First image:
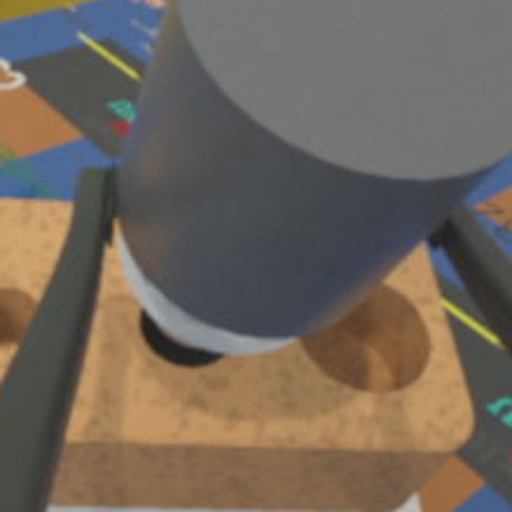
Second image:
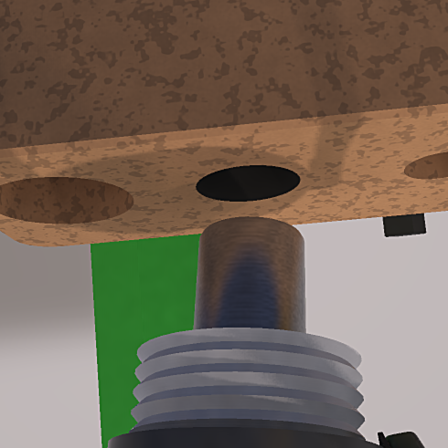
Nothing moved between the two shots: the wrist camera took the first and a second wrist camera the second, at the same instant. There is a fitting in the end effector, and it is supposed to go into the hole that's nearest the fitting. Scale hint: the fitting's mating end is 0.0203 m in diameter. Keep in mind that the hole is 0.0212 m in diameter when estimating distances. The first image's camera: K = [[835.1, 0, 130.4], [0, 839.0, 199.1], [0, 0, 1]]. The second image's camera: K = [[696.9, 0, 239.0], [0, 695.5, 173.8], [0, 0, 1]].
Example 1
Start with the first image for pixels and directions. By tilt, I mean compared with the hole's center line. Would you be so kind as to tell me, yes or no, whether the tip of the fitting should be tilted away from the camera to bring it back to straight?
No
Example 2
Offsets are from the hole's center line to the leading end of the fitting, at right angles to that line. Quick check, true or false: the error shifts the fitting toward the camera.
True
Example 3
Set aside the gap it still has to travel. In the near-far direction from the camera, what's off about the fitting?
It's too near the camera.
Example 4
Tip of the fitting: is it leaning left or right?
Left.
